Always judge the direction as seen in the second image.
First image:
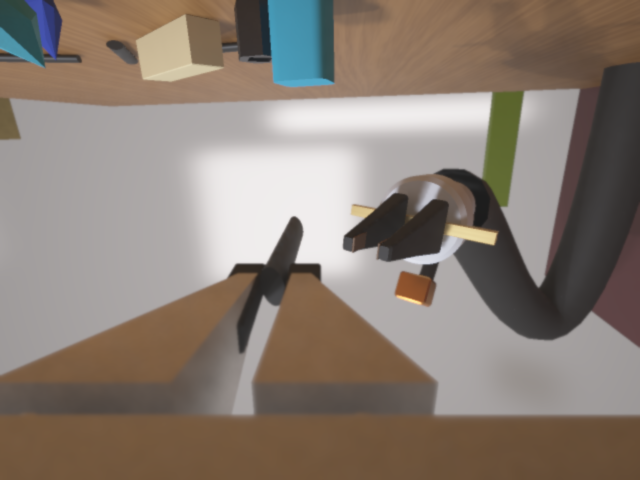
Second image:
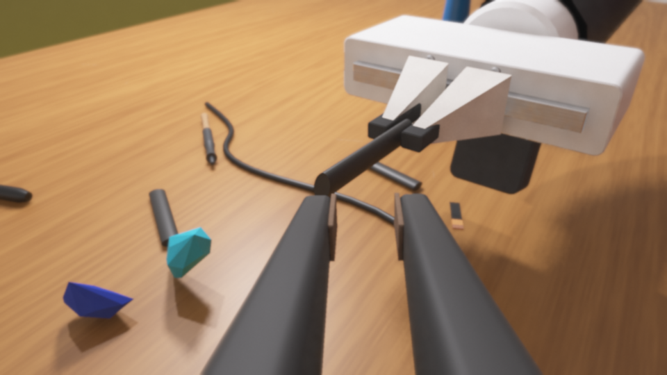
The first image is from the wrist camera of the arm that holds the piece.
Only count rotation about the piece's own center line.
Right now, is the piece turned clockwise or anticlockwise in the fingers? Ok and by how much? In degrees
Clockwise, 12°

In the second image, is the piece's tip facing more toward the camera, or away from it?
Toward
